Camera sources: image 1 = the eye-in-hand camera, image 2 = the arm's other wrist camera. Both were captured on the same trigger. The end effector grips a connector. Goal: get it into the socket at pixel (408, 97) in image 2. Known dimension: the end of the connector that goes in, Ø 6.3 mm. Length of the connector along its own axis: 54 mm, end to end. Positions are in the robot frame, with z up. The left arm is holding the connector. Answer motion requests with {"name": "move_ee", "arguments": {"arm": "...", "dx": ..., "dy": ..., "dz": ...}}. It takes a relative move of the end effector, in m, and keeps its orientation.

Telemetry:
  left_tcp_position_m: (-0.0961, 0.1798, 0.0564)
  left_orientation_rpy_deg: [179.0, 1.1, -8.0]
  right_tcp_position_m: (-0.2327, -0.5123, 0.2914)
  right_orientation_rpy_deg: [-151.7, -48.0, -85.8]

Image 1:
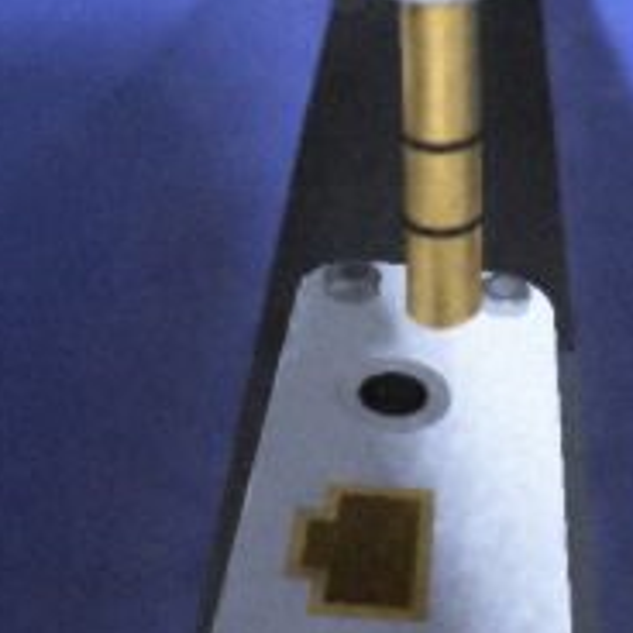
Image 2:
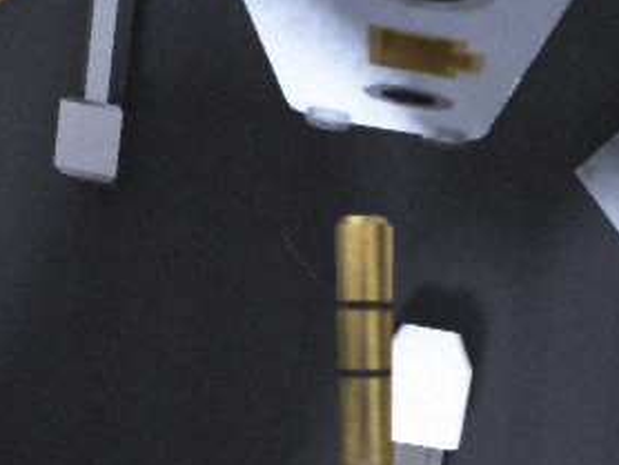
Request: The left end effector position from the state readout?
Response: (-0.0961, 0.1798, 0.0564)

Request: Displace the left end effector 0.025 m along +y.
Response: {"name": "move_ee", "arguments": {"arm": "left", "dx": 0.0000, "dy": 0.0250, "dz": 0.0000}}
